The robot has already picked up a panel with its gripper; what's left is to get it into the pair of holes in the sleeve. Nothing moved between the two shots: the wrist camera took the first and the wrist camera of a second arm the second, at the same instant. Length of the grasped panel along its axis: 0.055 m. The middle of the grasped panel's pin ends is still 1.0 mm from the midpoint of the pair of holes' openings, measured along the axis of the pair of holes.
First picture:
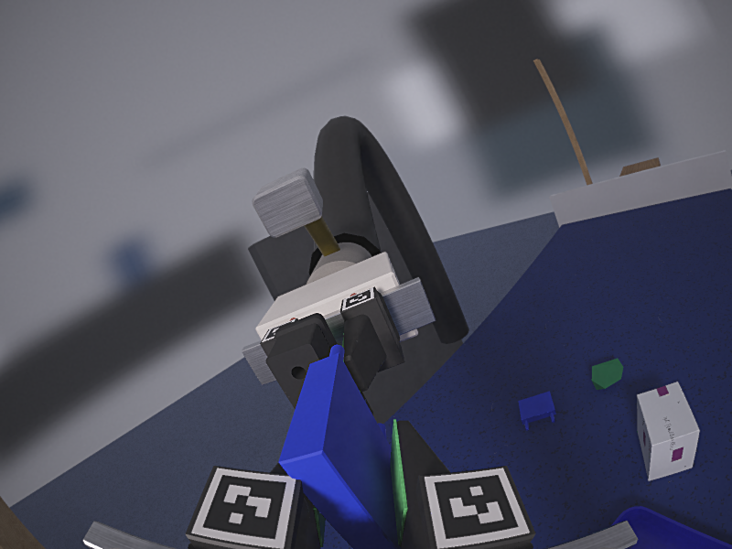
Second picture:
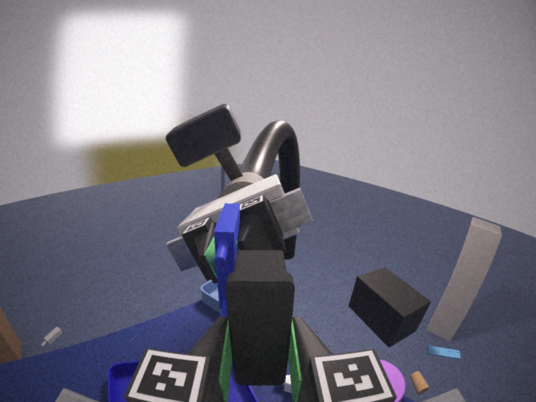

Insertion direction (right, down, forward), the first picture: [0.00, -0.26, 0.97]
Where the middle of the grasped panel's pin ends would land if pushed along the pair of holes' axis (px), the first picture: (359, 389)

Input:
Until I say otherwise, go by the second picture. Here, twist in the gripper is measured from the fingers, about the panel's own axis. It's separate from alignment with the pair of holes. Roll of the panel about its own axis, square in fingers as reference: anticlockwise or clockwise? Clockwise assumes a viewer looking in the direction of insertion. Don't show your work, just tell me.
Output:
Anticlockwise
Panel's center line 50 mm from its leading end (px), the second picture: (232, 241)
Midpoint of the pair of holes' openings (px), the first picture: (321, 410)
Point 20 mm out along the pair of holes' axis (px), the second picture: (260, 278)
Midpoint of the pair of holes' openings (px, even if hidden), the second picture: (260, 303)

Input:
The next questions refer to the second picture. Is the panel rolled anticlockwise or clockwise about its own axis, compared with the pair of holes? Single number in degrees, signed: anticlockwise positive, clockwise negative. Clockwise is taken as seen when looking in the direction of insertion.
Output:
1.1
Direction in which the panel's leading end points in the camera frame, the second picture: [0.03, 0.31, -0.95]
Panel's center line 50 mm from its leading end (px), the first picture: (355, 510)
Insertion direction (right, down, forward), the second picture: [0.02, 0.27, -0.96]

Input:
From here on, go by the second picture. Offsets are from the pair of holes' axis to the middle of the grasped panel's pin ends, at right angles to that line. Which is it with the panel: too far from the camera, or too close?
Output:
Too close to the camera, 1 mm.

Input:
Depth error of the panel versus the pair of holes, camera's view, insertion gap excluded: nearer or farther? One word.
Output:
nearer
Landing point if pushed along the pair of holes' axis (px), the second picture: (221, 297)
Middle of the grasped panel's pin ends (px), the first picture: (359, 391)

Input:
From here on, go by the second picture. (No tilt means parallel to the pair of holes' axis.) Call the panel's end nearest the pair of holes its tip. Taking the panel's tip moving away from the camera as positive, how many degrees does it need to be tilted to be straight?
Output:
-2.5°

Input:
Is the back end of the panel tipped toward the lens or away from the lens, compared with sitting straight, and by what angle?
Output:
Toward the lens, 2.5°
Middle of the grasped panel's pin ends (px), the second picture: (221, 295)
